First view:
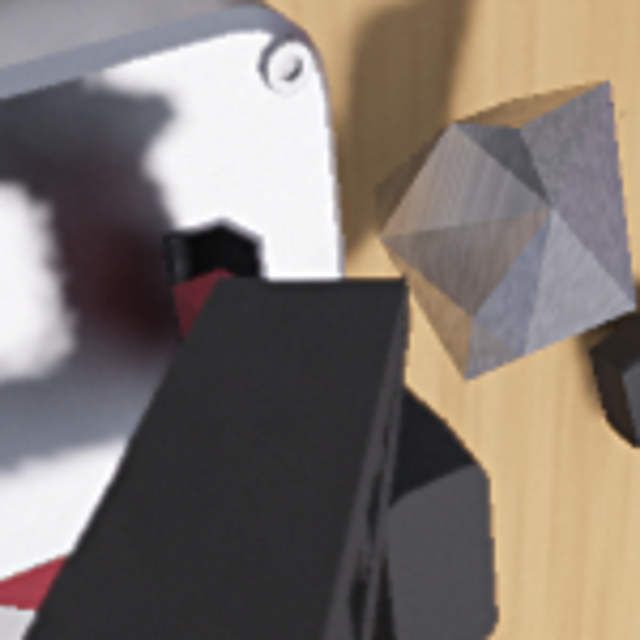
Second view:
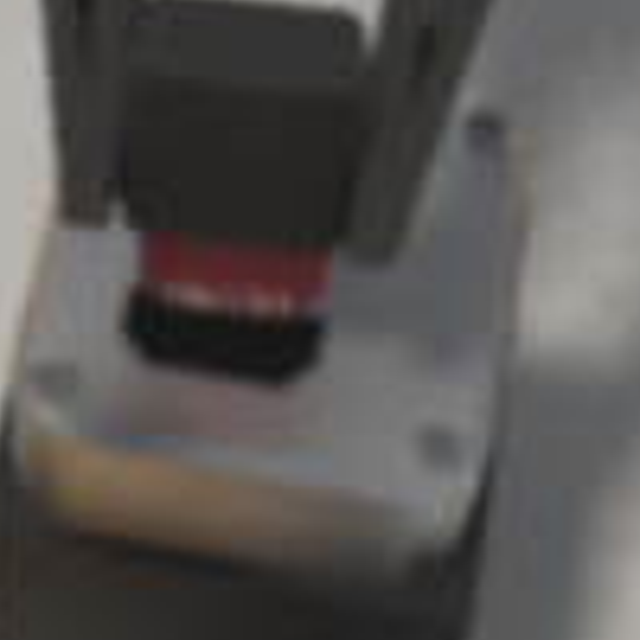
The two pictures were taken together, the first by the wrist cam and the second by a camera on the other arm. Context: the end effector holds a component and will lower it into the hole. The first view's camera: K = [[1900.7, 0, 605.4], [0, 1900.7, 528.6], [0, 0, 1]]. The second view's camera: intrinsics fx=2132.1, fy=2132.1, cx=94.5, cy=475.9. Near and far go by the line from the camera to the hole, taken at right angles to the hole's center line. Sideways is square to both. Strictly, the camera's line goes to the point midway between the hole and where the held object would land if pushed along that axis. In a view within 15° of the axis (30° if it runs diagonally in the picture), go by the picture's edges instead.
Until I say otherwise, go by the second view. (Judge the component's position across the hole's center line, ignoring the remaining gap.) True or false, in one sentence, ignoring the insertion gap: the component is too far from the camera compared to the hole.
True, it is too far from the camera.
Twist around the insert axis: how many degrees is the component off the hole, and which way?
2°, counterclockwise
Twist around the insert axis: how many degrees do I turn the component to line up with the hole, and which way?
2°, clockwise
